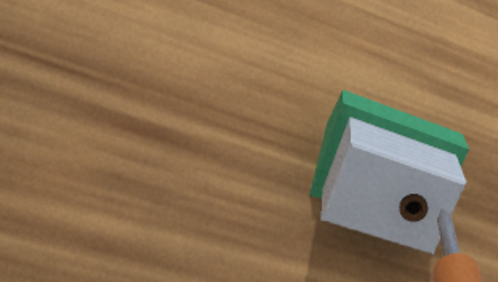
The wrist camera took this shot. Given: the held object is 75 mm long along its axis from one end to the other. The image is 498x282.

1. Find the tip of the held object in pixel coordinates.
(442, 209)
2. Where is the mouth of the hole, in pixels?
(413, 209)
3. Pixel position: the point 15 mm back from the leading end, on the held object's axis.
(449, 242)
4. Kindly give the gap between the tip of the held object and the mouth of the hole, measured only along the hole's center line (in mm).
28.9
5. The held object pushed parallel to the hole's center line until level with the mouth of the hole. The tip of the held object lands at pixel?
(428, 160)
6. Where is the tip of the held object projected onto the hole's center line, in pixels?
(425, 263)
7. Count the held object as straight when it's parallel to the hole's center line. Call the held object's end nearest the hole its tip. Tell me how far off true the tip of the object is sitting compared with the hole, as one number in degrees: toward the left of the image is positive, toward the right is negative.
-2°
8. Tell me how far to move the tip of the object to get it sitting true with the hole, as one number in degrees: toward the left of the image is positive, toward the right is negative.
2°
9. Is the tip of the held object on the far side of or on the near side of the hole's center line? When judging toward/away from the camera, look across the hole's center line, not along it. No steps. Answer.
Near side
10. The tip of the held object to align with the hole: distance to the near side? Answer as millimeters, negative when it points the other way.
-12.5
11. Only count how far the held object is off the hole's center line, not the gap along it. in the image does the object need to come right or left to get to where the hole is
left
